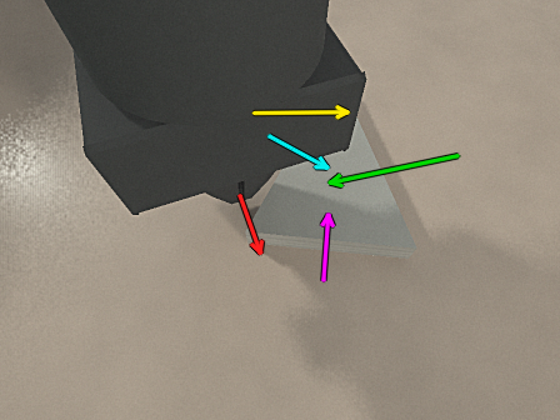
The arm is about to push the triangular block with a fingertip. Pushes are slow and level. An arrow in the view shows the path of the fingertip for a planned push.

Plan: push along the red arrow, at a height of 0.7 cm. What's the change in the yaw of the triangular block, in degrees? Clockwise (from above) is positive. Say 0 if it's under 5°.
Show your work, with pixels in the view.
The push goes from (240, 195) to (260, 252).
In the view, it goes mostly down.
The center of mass is at (331, 180).
The push's line passes left of the center of mass.
Pushing down, left of the center of mass, turns it counterclockwise.
Answer: -16
